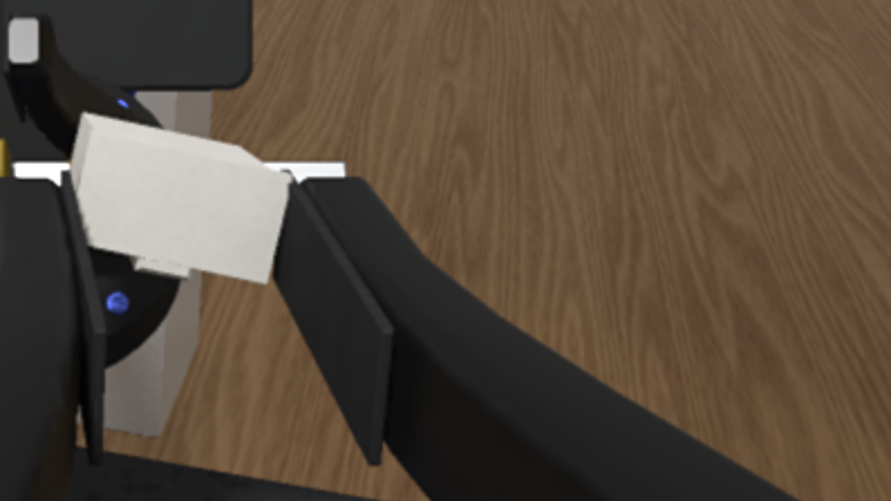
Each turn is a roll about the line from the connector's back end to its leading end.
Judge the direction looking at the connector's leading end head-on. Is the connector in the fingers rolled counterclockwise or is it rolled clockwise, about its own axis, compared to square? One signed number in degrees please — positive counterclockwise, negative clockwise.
12.2
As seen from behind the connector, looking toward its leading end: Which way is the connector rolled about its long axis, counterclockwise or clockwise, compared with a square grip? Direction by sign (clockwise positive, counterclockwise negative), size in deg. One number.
12.2
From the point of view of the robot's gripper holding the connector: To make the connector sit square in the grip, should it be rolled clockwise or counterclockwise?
Counterclockwise
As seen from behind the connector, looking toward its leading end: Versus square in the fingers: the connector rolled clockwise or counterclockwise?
Clockwise
